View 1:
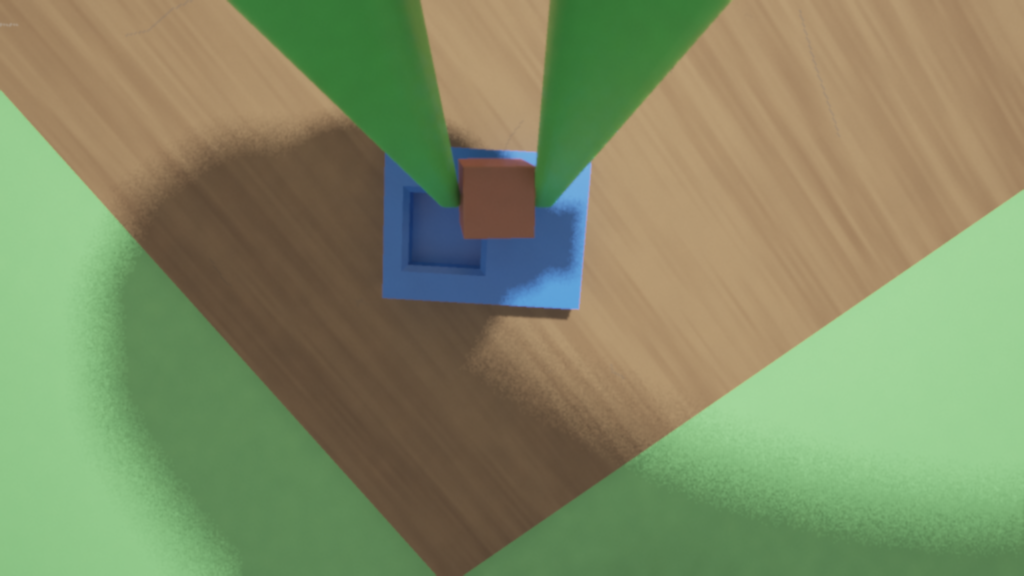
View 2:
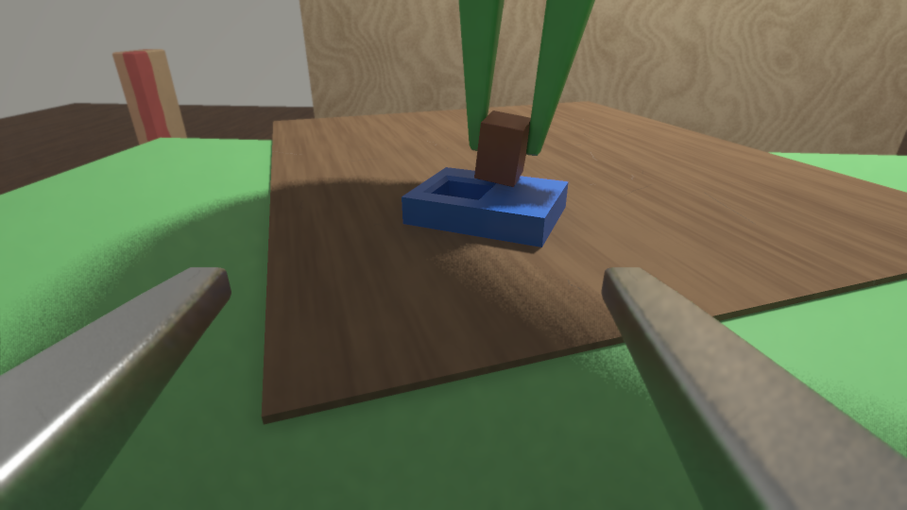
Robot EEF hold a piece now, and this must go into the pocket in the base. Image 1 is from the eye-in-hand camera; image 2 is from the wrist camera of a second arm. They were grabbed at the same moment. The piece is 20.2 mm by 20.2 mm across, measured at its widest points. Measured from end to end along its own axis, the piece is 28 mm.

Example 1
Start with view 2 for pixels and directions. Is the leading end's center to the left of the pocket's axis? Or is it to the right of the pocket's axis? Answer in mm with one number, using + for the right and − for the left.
19

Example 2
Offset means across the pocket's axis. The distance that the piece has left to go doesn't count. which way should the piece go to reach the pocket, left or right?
left

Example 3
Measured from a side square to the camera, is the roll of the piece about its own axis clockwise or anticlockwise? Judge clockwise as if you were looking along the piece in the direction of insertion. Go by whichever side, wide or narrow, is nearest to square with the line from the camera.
Clockwise

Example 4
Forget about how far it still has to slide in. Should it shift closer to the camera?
Yes

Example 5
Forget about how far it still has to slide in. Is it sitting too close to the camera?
No

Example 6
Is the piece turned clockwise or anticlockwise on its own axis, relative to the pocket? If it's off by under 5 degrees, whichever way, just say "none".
none

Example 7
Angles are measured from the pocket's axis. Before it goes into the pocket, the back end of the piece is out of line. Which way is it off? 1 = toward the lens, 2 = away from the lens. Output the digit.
1

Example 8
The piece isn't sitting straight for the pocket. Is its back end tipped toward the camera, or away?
Toward
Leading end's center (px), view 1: (489, 190)
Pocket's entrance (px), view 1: (444, 231)
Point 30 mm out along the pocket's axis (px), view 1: (433, 242)
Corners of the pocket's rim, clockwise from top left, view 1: (409, 192), (483, 196), (479, 270), (407, 265)
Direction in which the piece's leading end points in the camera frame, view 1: [-0.13, -0.29, 0.95]
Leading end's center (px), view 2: (499, 175)
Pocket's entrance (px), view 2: (461, 186)
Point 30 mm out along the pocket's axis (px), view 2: (461, 124)
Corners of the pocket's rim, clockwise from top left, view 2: (428, 191), (448, 176), (493, 182), (476, 198)
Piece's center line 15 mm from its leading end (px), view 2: (503, 146)
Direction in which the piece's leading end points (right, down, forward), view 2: [-0.09, 0.82, 0.56]
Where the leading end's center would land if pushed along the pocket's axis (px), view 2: (498, 181)
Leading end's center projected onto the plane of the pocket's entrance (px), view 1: (490, 189)

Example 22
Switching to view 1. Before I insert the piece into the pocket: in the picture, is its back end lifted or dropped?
Dropped

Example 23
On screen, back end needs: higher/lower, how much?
Higher, 5.4°
